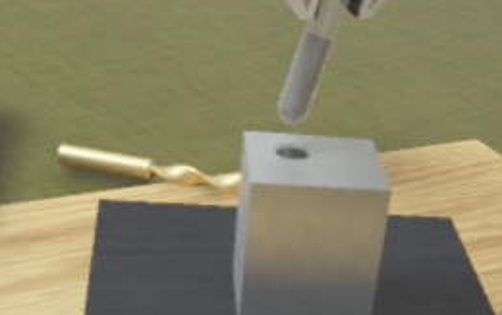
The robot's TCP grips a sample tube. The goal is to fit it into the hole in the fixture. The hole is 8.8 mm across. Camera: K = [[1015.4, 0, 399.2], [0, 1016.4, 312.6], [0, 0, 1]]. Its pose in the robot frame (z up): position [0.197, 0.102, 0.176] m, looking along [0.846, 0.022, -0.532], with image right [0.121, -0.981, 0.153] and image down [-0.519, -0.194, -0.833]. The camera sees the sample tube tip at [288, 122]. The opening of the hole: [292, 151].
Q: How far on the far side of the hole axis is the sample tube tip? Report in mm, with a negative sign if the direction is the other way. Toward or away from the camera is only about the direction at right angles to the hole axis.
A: 4

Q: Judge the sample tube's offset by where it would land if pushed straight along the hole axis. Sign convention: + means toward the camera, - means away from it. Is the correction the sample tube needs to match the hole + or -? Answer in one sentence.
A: The correction is +.

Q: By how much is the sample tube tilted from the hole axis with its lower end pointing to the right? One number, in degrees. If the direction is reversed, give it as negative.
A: -14

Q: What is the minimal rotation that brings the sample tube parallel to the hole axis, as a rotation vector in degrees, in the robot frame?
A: [-11, -15, 0]

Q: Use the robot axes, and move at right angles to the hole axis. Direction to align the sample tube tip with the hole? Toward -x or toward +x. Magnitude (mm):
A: -x, 4 mm

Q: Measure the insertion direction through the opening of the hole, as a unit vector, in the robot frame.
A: [0.00, 0.00, -1.00]

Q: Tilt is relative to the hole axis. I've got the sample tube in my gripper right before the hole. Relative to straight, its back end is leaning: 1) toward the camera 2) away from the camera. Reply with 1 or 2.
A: 2

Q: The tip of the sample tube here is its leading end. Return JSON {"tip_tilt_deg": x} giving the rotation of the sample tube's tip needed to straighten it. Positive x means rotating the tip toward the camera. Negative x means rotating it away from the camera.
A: {"tip_tilt_deg": -13}

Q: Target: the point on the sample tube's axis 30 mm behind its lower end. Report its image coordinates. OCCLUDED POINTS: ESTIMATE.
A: [326, 14]

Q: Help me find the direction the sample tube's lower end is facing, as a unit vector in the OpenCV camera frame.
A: [-0.37, 0.88, 0.29]

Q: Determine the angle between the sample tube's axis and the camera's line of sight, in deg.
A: 81 degrees

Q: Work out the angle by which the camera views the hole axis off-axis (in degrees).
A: 66 degrees

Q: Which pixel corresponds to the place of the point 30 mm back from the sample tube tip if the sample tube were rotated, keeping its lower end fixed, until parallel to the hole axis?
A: [299, 12]

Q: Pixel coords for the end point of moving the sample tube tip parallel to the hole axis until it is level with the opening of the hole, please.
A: [286, 144]
